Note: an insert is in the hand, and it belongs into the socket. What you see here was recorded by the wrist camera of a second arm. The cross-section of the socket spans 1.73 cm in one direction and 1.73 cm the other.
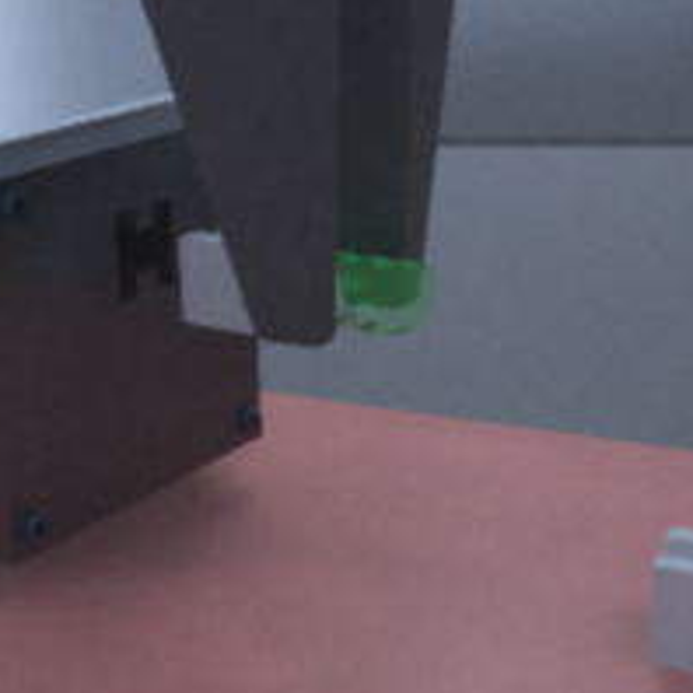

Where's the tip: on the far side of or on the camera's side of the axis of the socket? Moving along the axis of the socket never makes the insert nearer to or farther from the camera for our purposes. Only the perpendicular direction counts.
Far side
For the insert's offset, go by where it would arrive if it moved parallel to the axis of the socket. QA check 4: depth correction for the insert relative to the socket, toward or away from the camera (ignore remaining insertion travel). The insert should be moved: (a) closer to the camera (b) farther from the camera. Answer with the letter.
a
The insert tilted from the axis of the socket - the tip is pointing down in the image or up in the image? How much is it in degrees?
0°
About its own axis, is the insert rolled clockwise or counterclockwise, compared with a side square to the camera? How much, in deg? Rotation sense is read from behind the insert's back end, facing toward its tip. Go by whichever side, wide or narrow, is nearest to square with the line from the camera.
Counterclockwise, 18°
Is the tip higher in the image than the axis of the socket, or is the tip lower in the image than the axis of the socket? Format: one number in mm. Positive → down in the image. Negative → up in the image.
1.9
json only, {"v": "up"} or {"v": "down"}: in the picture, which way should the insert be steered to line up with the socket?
{"v": "up"}
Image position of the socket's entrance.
[145, 250]
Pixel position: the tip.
[205, 269]
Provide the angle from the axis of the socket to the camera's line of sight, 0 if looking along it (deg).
54°
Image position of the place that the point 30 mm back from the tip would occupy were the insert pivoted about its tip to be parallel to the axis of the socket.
[357, 292]
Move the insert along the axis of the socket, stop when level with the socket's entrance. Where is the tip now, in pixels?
[157, 262]
